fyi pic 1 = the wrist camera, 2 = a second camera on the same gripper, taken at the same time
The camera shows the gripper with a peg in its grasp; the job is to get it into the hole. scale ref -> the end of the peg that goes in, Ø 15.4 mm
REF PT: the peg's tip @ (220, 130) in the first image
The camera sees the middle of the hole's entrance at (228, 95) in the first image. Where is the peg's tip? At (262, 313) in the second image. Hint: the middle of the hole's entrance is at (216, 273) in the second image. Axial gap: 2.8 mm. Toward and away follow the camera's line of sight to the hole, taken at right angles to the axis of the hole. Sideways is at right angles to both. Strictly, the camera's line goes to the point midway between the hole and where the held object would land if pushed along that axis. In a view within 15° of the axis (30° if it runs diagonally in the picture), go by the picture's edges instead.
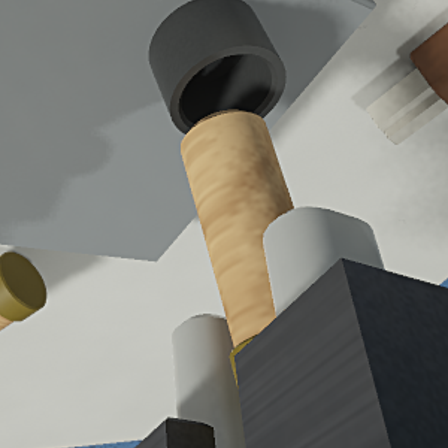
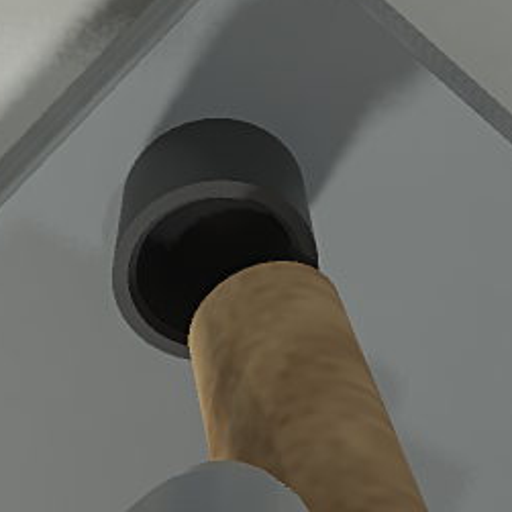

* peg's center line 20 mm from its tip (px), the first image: (251, 230)
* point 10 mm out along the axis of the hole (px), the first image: (248, 137)
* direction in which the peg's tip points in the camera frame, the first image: [-0.21, -0.89, 0.40]
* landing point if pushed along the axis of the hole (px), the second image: (260, 295)
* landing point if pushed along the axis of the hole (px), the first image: (215, 119)

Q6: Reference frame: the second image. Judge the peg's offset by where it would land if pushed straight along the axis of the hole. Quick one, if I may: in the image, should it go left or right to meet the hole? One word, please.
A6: left

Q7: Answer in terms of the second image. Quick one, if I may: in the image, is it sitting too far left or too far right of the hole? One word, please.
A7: right

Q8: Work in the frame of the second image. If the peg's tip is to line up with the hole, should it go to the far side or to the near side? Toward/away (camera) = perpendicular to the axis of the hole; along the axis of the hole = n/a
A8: near side

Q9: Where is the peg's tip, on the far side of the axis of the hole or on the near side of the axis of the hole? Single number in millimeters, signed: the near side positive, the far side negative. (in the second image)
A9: -3.1

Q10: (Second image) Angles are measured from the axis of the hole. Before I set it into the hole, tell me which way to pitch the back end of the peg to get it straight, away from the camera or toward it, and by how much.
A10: Toward the camera by 5°

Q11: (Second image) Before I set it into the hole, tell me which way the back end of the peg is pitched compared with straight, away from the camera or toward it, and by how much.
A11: Away from the camera by 5°

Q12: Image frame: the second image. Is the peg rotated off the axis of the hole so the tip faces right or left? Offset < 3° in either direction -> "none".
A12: left

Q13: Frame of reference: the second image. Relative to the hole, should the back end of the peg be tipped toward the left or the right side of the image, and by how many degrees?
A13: Toward the left side, 8 degrees

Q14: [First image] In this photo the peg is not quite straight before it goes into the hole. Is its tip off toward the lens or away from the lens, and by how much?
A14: Toward the lens, 8°

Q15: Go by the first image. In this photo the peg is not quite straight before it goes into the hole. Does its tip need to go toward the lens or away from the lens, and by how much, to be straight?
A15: Away from the lens, 8°
